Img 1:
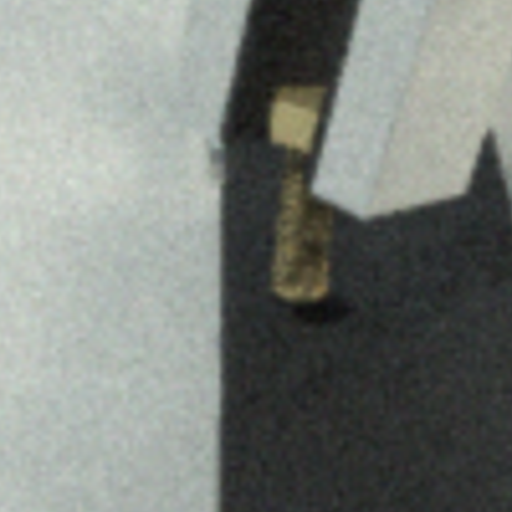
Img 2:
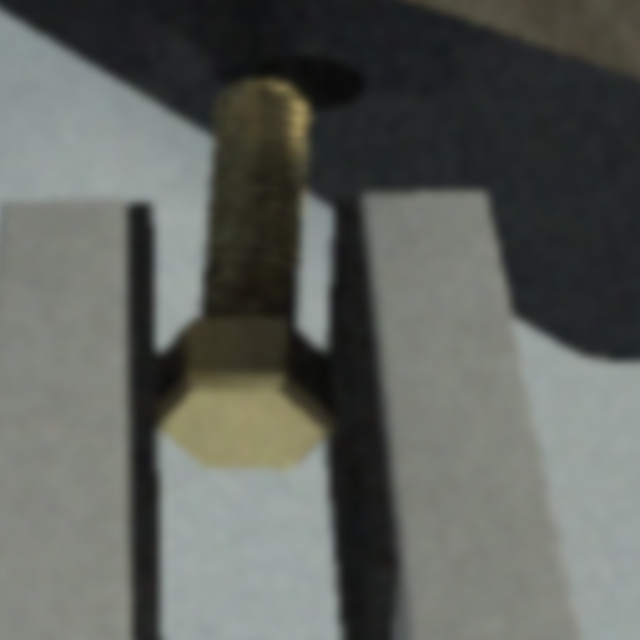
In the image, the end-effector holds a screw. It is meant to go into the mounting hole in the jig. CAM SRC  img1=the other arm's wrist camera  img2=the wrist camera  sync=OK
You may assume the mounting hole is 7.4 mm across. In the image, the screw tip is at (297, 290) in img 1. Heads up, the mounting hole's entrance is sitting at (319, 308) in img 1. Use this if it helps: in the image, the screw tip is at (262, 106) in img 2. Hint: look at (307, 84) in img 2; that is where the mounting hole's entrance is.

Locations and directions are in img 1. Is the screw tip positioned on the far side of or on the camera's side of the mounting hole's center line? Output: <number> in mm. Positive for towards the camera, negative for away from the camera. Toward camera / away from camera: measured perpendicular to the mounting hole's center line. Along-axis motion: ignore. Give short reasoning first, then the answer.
Img 1: tip at (297, 290), mounting hole at (319, 308)
Img 2: tip at (262, 106), mounting hole at (307, 84)
Let g be the gap along the axis, d the offset away from img 1's camera, and s the offset to the right in img 1
s ≈ -2.5 mm
In img 1 it looks 2.0 mm out along the axis: 0.85 g + 0.53 d = 2.0
In img 2 it looks 1.5 mm out along the axis: 0.88 g - 0.38 d - 0.29 s = 1.5
Solving: g = 1.5 mm, d = 1.4 mm
So: -1.4
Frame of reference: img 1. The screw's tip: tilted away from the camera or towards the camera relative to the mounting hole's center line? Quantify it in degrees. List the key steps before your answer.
Tip at (297, 290)
20 mm back along its center line: (317, 120)
If it were straight, that would be at (300, 129)
The difference has a component of 11.9 px away from the camera
At about 4.24 px/mm, that's 11.9 / 4.24 = 2.8 mm
Its tail end leans asin(2.8 / 20) = 8° that way, so its tip points towards the camera
So: towards, 8 degrees
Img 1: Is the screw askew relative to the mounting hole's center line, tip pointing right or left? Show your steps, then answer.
Tip at (297, 290)
20 mm back along its center line: (317, 120)
If it were straight, that would be at (300, 129)
The difference has a component of 16.7 px right
At about 9.43 px/mm, that's 16.7 / 9.43 = 1.8 mm
Its tail end leans asin(1.8 / 20) = 5° that way, so its tip points left
So: left
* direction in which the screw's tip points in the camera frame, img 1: [-0.16, 0.88, 0.44]
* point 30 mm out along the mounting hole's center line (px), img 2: (292, 571)
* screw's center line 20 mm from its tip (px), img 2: (243, 393)
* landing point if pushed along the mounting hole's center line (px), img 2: (263, 85)
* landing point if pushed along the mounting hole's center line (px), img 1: (297, 301)
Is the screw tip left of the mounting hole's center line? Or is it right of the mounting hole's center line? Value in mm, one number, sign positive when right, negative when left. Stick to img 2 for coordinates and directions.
-2.8
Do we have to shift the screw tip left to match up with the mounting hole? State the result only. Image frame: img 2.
no
